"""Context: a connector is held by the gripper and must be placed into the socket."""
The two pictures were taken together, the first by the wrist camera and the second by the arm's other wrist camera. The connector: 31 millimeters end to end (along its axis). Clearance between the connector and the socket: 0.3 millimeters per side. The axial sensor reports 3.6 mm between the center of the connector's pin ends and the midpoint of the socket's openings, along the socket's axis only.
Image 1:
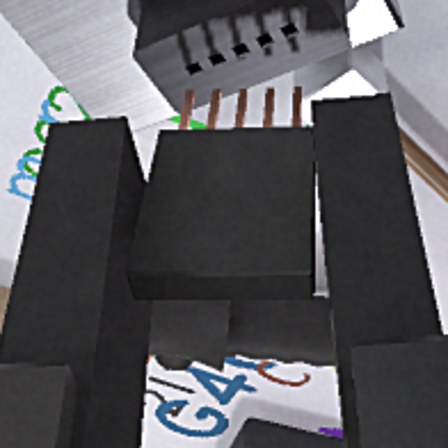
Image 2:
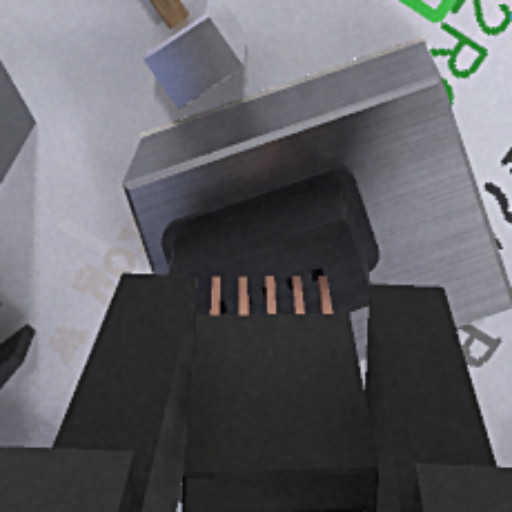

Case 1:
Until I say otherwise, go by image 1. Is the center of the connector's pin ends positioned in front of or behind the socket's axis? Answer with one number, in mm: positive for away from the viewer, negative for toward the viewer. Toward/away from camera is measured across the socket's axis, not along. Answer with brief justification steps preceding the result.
Image 1: tip at (243, 91), socket at (241, 50)
Image 2: tip at (269, 280), socket at (268, 292)
Let g be the gap along the axis, d the offset away from image 1's camera, and s the offset to the right in image 1
s ≈ 0.4 mm
In image 1 it looks 5.3 mm out along the axis: 0.62 g + 0.78 d = 5.3
In image 2 it looks -1.4 mm out along the axis: 0.54 g - 0.83 d - 0.1 s = -1.4
Solving: g = 3.6 mm, d = 4.0 mm
=> 4.0
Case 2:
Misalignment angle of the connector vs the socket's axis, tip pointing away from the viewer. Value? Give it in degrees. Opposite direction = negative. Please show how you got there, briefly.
Tip at (243, 91)
30 mm back along its center line: (220, 283)
If it were straight, that would be at (241, 288)
The difference has a component of 4.0 px toward the viewer
At about 6.08 px/mm, that's 4.0 / 6.08 = 0.7 mm
Its rear end leans asin(0.7 / 30) = 1° that way, so its tip points away from the viewer
=> 1
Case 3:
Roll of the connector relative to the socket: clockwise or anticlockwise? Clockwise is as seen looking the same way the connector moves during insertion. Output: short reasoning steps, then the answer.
Across its tip, its midline runs from (186, 93) to (301, 89)
Matched to the socket, that would run from (193, 109) to (296, 72)
So it's rolled about 21° clockwise
=> Clockwise
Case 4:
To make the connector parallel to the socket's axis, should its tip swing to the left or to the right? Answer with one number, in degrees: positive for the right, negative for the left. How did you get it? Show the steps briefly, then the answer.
Tip at (243, 91)
30 mm back along its center line: (220, 283)
If it were straight, that would be at (241, 288)
The difference has a component of 21.7 px to the left
At about 10.01 px/mm, that's 21.7 / 10.01 = 2.2 mm
Its rear end leans asin(2.2 / 30) = 4° that way, so its tip points to the right
=> -4
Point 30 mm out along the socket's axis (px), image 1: (238, 234)
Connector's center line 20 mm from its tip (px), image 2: (276, 404)
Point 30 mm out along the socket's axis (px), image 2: (258, 489)
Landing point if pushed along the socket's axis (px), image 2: (270, 263)
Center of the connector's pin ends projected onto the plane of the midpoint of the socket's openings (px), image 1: (243, 73)
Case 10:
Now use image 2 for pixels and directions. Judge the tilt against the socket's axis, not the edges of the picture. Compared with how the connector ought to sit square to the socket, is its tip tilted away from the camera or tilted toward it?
Toward it
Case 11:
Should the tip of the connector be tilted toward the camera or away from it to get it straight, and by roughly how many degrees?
Away from the camera, 2°
